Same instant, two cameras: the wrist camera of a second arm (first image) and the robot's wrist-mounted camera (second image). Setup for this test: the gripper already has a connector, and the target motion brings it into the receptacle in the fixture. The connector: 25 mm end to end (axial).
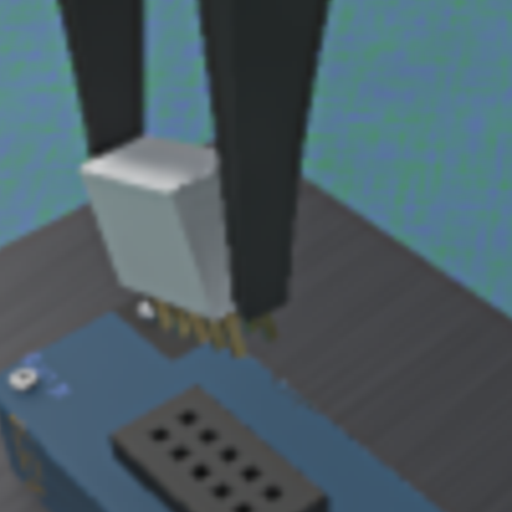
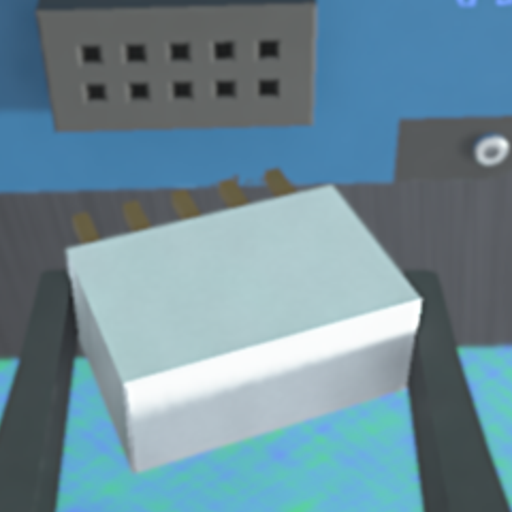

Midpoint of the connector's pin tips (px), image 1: (217,332)
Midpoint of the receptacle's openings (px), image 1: (215,462)
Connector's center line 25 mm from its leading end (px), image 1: (158,162)
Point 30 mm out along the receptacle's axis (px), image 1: (189,301)
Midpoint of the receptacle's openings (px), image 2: (180,72)
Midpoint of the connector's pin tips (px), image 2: (179,216)
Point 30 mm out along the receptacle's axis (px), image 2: (171,237)
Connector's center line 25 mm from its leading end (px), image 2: (276,386)
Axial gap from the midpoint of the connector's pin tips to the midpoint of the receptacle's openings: 22 mm
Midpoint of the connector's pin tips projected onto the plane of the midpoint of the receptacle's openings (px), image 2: (184,99)
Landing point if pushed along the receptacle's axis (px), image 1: (234,449)
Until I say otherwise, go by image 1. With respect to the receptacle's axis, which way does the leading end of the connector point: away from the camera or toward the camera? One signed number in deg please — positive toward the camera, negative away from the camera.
+18
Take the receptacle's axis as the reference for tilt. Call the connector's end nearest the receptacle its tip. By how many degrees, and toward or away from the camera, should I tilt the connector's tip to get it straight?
18 degrees, away from the camera.
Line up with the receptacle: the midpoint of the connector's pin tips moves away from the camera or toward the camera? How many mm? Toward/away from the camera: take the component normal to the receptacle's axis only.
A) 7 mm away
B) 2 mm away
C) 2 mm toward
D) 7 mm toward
C
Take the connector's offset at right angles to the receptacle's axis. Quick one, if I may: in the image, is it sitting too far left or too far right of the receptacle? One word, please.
right
